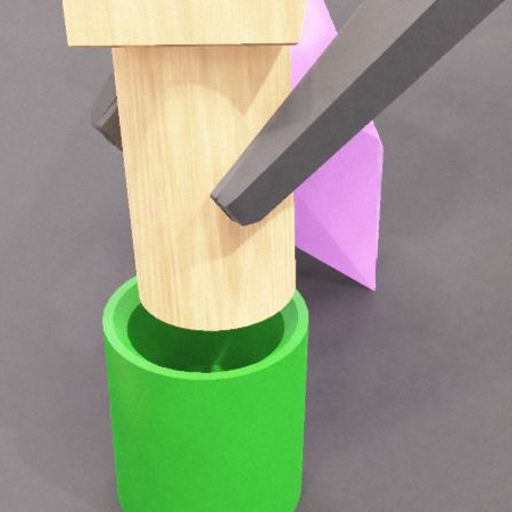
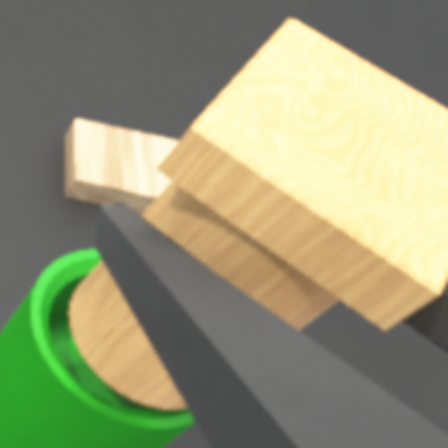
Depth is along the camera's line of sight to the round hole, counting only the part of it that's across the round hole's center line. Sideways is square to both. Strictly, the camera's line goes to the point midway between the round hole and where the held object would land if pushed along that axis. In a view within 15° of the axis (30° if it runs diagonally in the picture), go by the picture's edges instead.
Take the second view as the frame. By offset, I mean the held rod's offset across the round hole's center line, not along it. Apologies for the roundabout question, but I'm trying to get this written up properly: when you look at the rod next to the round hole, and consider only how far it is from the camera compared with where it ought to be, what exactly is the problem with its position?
It's too close to the camera
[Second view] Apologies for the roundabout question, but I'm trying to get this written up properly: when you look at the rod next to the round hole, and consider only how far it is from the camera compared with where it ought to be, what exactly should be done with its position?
Move it farther from the camera
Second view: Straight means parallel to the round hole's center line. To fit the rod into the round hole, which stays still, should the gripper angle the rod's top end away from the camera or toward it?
Angle the top end 2.8 degrees toward the camera.
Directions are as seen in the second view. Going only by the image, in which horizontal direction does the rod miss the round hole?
Rightward
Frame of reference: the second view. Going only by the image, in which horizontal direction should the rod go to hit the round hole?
Leftward
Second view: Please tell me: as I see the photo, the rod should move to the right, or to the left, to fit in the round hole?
To the left
